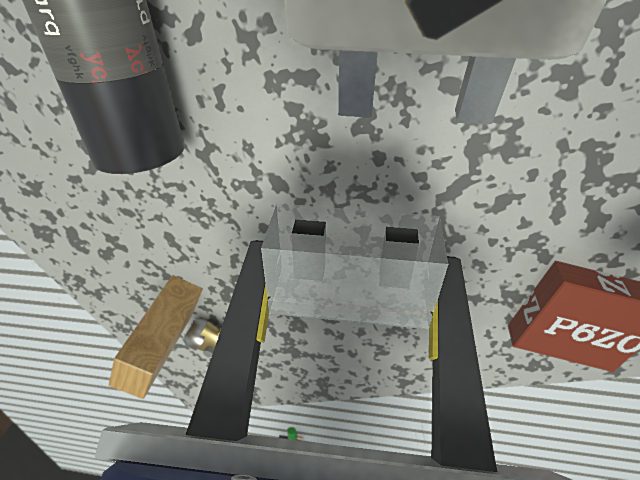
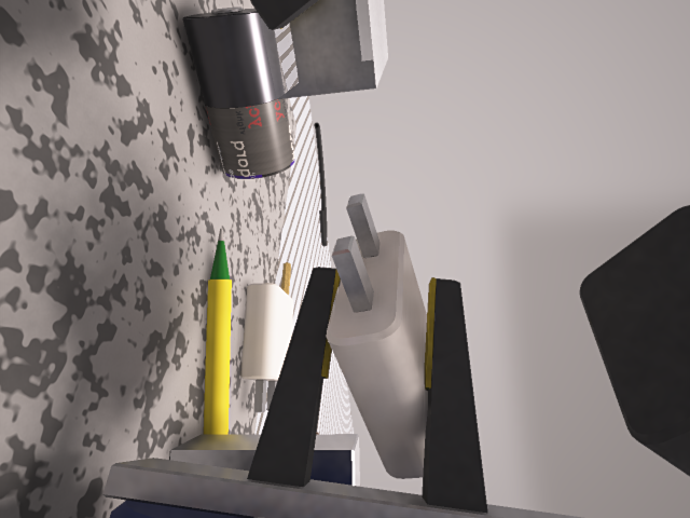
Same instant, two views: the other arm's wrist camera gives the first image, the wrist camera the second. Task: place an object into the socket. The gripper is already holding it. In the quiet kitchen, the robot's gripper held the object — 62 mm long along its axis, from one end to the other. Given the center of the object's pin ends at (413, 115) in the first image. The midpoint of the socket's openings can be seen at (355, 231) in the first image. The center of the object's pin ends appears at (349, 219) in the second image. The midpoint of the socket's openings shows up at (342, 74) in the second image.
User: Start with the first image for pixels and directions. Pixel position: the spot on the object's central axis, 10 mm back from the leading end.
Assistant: (422, 65)
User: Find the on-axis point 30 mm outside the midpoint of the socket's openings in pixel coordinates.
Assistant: (365, 109)
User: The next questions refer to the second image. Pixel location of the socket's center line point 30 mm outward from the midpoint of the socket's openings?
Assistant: (359, 206)
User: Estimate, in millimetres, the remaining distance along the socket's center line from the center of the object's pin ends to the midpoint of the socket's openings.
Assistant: 29 mm
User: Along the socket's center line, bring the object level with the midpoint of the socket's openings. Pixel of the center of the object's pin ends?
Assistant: (329, 83)
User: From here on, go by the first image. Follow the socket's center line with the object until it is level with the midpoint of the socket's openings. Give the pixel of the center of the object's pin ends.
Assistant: (394, 230)
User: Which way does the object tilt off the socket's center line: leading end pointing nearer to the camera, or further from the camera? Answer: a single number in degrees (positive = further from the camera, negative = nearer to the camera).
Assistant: 10
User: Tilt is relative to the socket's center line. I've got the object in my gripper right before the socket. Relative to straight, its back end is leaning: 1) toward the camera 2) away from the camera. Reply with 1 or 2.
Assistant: 1
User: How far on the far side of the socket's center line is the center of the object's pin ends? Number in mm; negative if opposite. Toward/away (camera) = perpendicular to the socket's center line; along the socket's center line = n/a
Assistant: 2
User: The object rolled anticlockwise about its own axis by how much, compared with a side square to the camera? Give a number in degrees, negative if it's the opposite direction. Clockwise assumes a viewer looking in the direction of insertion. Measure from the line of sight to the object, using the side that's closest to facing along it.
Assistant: 8
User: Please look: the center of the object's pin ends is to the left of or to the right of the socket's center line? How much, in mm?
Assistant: 9 mm right
